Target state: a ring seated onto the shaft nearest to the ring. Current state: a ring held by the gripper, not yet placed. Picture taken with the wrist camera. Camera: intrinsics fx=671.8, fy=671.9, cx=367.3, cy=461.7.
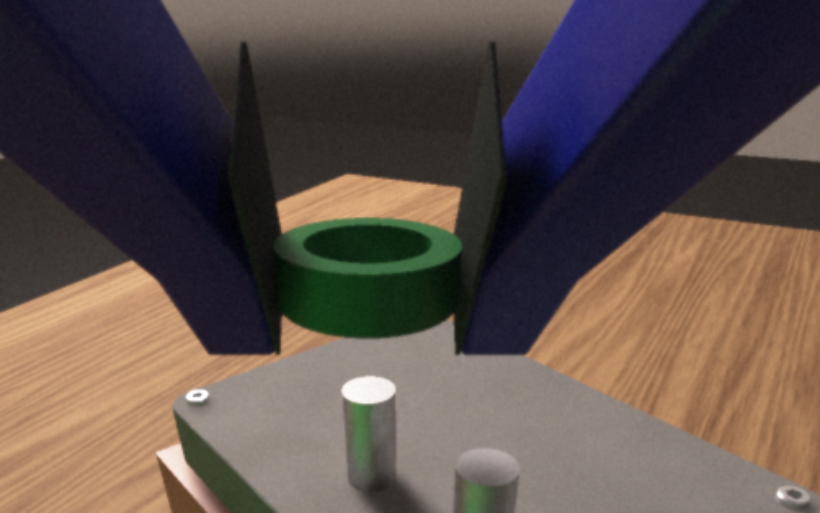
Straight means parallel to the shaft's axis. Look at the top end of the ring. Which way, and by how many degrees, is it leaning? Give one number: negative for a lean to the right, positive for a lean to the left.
-2°

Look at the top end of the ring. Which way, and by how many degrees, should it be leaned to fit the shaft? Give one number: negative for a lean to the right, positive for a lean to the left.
+2°

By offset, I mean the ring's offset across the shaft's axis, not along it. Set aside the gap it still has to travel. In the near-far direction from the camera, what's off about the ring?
It's too near the camera.
